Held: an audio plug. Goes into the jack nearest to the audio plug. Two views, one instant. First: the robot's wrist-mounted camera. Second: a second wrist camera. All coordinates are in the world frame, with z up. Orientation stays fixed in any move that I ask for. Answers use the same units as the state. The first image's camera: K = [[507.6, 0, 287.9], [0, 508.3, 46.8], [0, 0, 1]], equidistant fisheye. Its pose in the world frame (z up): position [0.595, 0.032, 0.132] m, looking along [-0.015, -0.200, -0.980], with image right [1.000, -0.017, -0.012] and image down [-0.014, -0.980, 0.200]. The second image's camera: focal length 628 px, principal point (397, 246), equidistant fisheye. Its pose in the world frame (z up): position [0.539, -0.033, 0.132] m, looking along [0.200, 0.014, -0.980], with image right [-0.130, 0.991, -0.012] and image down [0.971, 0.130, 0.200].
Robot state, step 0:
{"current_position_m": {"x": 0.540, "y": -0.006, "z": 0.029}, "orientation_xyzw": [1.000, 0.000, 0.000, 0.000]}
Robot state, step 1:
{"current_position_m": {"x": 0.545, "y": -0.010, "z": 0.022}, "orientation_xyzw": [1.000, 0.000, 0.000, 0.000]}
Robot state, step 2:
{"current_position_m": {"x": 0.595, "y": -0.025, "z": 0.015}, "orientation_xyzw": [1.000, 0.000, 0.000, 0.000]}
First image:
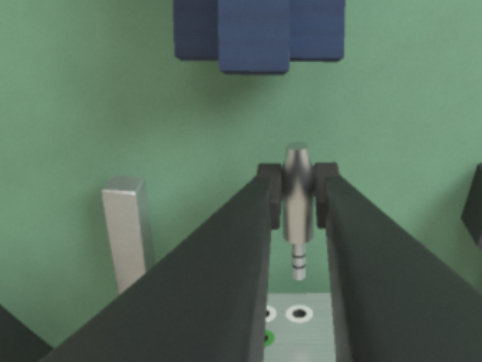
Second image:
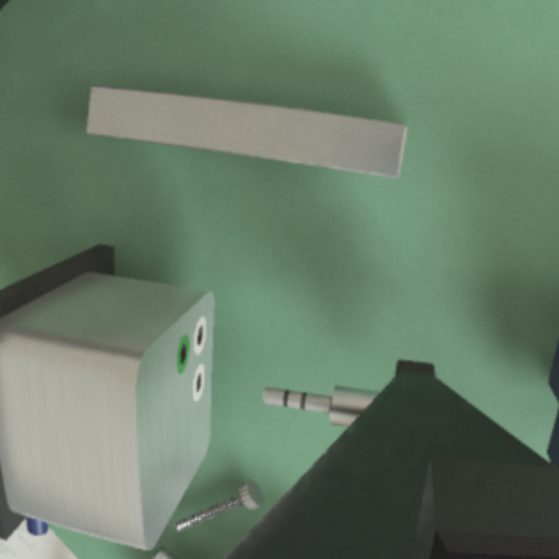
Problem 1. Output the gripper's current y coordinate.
-0.025
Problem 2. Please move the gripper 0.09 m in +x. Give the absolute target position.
{"x": 0.685, "y": -0.025, "z": 0.015}
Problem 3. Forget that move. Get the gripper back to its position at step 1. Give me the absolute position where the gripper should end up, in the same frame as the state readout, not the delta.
{"x": 0.545, "y": -0.010, "z": 0.022}
